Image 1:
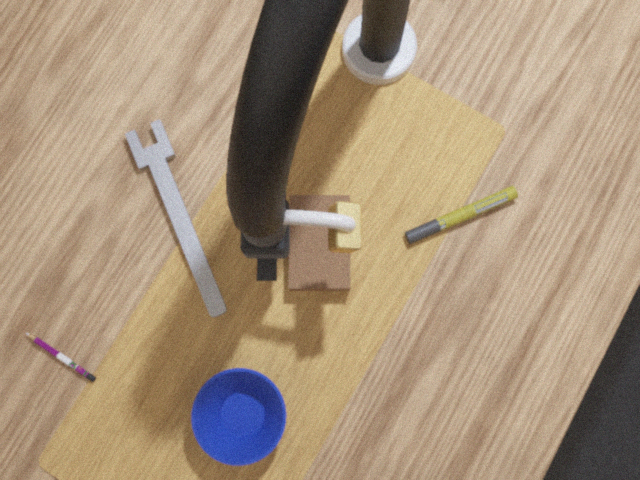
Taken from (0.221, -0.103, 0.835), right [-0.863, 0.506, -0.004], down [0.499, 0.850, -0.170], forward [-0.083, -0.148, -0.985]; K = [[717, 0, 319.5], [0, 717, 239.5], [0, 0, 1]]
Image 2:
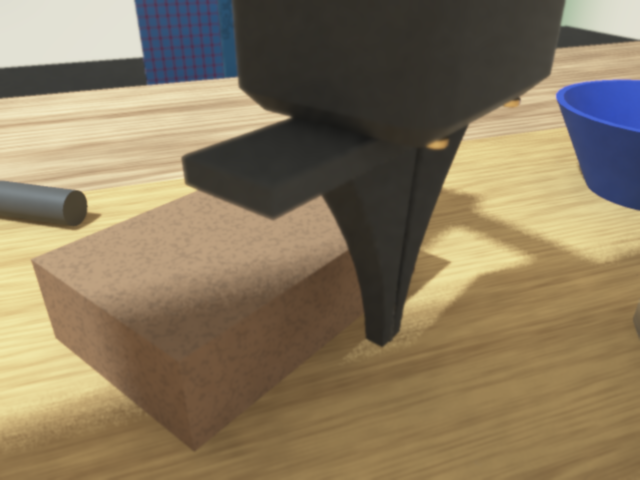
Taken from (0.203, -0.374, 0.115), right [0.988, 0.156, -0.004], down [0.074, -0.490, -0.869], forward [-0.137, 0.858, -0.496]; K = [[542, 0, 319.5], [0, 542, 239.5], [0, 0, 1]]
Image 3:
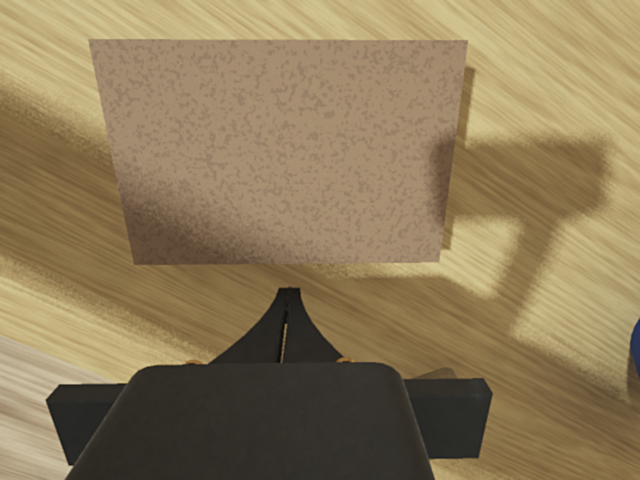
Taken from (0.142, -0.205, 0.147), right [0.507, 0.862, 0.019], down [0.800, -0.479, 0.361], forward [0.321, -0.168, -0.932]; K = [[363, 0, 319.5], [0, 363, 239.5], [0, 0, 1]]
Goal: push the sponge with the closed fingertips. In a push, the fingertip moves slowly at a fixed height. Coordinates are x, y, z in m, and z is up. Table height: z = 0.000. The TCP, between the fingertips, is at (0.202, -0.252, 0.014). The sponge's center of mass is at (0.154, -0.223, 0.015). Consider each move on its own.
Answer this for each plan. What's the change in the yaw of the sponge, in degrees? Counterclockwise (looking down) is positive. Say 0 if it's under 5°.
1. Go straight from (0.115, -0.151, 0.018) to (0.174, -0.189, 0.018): -26
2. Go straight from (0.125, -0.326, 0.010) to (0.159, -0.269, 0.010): 9
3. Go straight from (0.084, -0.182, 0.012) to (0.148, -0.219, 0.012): 0
